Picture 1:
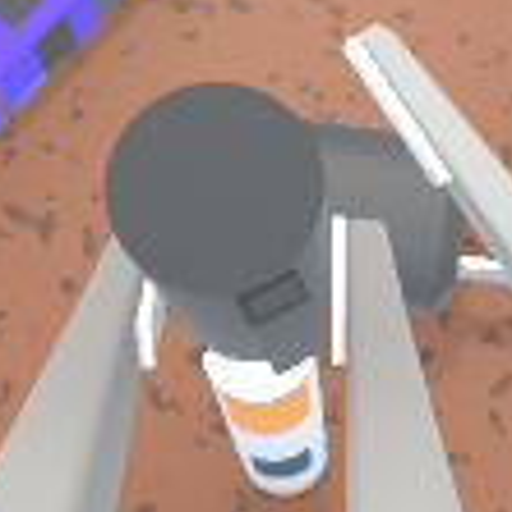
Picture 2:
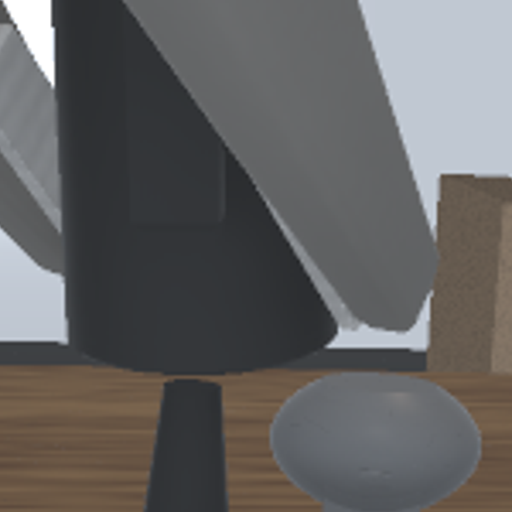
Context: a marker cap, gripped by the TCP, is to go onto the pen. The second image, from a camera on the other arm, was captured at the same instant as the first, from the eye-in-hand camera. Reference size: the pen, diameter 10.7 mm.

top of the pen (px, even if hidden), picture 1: [241, 279]
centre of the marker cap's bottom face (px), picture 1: [254, 283]
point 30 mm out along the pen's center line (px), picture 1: [212, 164]
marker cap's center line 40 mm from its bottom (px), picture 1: [216, 189]
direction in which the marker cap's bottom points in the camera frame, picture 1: [-0.03, 0.22, 0.98]
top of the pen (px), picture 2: [192, 385]
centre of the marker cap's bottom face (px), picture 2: [202, 335]
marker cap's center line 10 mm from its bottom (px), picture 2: [197, 153]
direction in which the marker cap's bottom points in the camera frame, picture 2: [0.01, 0.95, 0.31]
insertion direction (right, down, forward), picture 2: [-0.06, 0.98, 0.20]
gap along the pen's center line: 3.2 mm
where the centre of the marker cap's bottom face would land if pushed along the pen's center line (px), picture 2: [199, 393]
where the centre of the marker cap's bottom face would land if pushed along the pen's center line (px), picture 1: [256, 293]

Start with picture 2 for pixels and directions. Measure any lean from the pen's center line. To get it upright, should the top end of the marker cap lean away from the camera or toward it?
away

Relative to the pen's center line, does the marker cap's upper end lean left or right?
left

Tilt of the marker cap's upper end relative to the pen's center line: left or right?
left

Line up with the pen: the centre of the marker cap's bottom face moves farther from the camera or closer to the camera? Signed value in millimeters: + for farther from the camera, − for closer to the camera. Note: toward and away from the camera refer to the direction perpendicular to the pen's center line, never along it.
2.0

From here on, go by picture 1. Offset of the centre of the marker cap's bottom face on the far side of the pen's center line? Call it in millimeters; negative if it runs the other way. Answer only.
-1.8

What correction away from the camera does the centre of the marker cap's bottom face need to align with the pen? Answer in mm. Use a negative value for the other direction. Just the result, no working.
1.8
